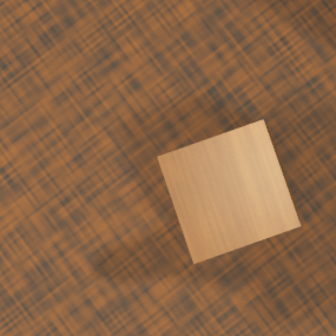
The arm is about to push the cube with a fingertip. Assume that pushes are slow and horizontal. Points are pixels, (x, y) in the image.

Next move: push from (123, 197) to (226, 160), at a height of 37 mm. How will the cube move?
It slides, and turns clockwise by about 40° (seen from above).
